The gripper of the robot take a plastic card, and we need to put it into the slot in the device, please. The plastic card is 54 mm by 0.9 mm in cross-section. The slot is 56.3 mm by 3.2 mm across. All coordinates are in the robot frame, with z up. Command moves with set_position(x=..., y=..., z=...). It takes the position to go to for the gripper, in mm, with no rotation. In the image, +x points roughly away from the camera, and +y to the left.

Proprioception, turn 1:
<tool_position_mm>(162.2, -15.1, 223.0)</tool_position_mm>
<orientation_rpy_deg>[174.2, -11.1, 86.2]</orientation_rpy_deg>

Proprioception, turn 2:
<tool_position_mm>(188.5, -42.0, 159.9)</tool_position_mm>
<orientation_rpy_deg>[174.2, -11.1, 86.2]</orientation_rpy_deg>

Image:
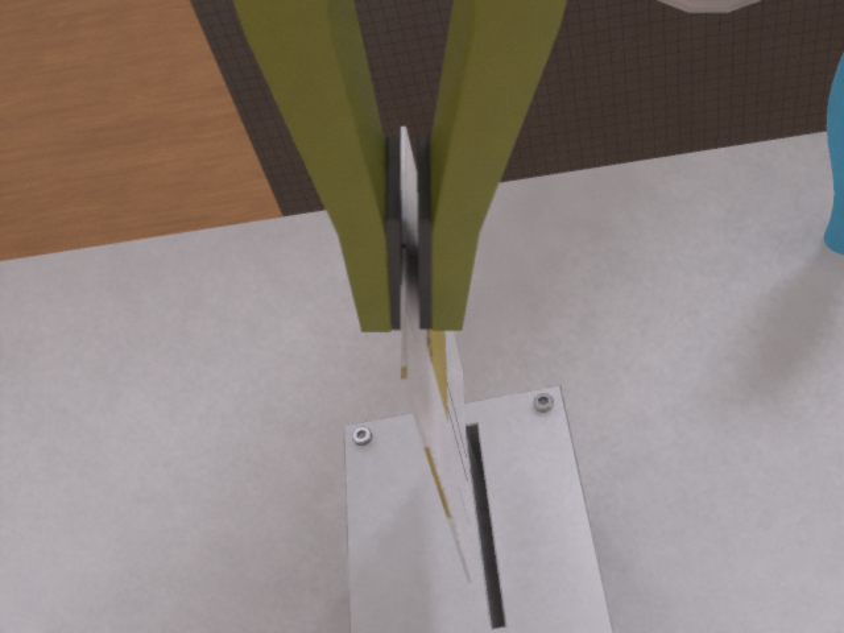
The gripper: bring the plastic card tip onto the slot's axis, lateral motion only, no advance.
set_position(x=186.0, y=-43.1, z=159.9)
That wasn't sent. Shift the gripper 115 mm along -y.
set_position(x=188.5, y=-157.0, z=159.9)
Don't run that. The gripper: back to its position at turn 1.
set_position(x=162.2, y=-15.1, z=223.0)
